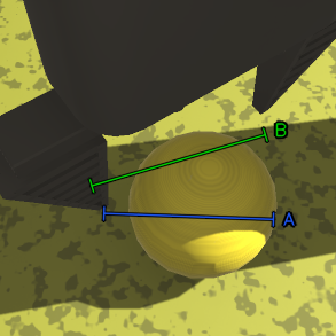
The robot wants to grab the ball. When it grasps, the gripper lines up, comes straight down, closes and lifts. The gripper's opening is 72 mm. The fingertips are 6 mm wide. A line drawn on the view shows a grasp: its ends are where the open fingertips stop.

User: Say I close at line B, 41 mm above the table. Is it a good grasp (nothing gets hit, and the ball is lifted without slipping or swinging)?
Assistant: No
